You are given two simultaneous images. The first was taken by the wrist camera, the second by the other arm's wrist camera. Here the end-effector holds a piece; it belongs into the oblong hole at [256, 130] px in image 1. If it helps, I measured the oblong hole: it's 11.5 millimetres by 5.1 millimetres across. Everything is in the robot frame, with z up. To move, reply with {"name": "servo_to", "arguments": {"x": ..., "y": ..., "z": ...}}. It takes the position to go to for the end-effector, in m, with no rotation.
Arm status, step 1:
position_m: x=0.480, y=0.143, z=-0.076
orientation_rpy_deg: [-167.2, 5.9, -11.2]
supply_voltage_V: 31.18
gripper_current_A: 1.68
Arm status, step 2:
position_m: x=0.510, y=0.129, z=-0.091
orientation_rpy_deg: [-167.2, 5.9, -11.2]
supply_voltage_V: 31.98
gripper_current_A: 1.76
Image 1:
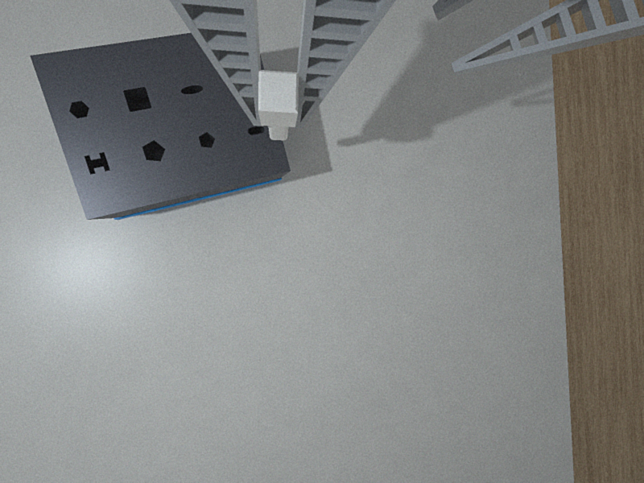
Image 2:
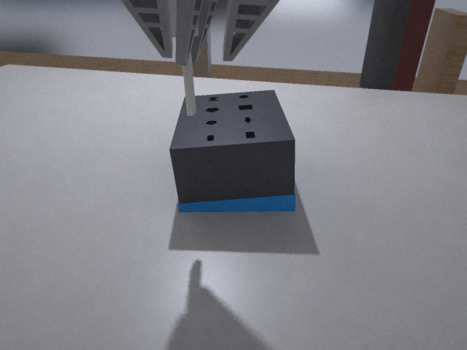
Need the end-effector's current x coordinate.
0.510 m
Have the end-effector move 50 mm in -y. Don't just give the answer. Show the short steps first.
Now at x=0.510, y=0.129, z=-0.091
Move by x=0.000, y=-0.050, z=0.000
x: 0.510 + 0.000 = 0.510
y: 0.129 - 0.050 = 0.079
z: -0.091 + 0.000 = -0.091
Final answer: {"name": "servo_to", "arguments": {"x": 0.510, "y": 0.079, "z": -0.091}}
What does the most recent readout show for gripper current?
1.76 A
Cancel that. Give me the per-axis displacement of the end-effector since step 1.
x=0.030, y=-0.014, z=-0.015
